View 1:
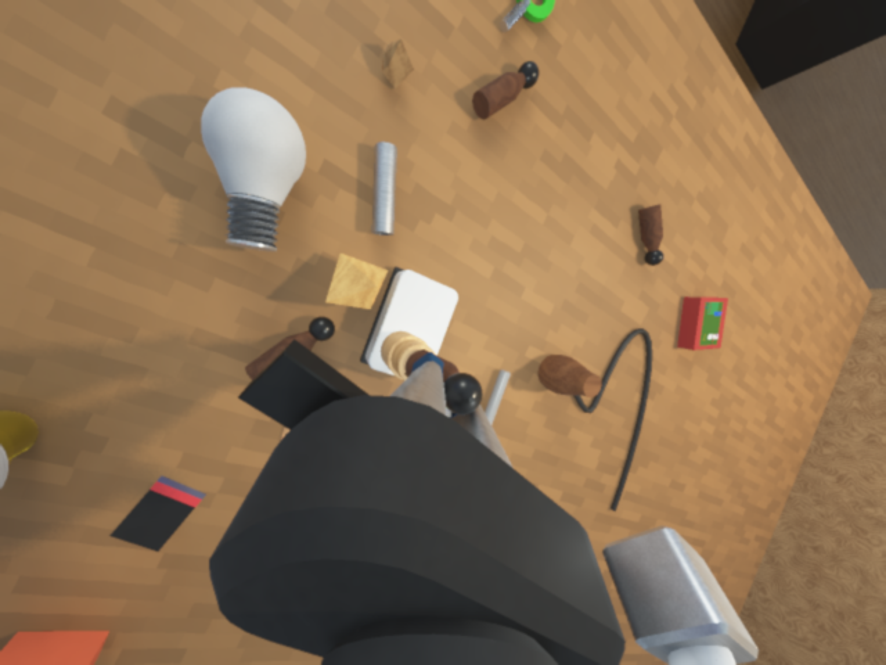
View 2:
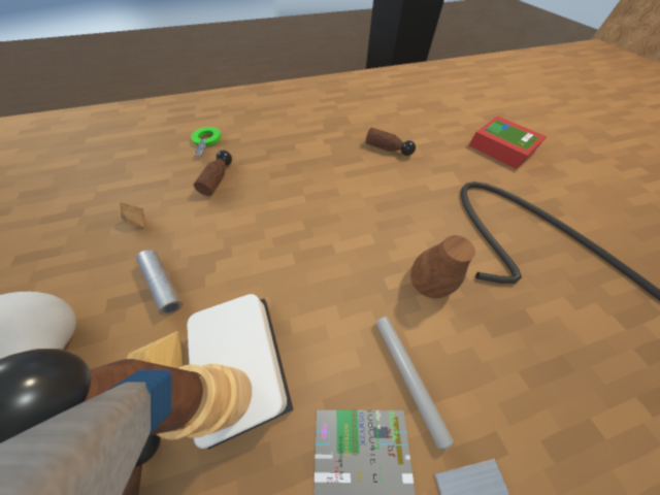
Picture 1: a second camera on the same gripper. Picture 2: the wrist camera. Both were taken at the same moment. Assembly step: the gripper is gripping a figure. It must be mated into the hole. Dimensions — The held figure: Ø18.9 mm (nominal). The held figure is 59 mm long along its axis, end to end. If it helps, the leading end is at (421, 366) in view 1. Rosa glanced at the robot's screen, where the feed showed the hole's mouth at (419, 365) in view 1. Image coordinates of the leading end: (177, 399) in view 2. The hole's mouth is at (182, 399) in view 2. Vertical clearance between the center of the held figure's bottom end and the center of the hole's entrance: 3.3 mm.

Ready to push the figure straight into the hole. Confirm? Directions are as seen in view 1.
Yes. It's lined up and straight, so push it straight in.
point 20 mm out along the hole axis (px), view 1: (430, 374)
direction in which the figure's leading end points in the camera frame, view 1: [-0.39, -0.11, 0.91]
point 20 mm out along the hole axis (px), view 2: (146, 401)
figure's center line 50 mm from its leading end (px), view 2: (30, 397)
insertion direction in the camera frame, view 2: [0.00, 0.53, 0.85]
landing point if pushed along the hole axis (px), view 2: (182, 399)
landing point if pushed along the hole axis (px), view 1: (419, 365)
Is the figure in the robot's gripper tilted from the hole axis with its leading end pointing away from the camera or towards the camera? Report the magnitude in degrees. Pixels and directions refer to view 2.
0 degrees
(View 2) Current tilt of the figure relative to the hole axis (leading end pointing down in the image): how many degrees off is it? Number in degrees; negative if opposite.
2
